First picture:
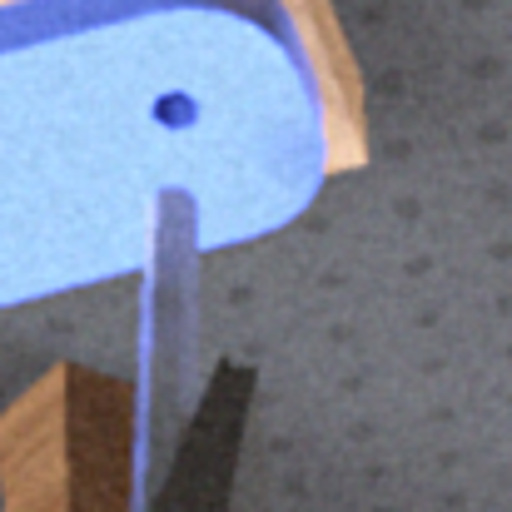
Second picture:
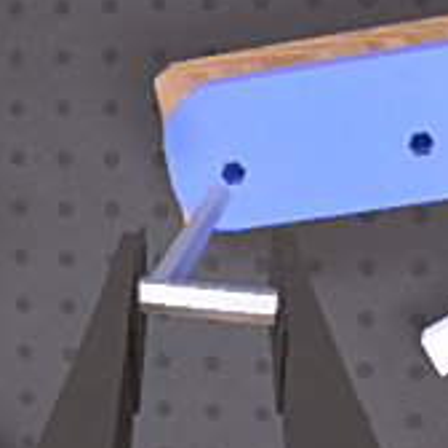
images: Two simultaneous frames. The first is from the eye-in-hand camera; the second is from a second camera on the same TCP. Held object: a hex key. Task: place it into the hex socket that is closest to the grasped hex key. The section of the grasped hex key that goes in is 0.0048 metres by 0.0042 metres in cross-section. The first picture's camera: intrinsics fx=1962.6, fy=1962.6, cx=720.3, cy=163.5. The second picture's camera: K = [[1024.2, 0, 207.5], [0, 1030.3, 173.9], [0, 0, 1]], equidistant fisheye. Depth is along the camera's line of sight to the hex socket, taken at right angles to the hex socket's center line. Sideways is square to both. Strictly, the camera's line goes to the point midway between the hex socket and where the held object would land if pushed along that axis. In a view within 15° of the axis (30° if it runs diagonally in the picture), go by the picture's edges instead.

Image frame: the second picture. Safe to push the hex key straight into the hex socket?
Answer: No. Twist the hex key 13.3 deg anticlockwise, as seen from its tail end. Then guide it straight in.
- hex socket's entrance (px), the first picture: (175, 110)
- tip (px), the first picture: (173, 202)
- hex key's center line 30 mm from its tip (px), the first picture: (166, 427)
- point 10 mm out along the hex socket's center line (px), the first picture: (173, 171)
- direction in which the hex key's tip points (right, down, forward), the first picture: [-0.20, -0.60, 0.78]
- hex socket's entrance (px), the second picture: (233, 173)
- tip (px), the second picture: (219, 194)
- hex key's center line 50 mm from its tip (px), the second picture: (153, 302)
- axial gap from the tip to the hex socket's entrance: 14.6 mm
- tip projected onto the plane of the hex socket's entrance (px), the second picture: (233, 172)
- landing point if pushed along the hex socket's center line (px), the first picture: (176, 111)
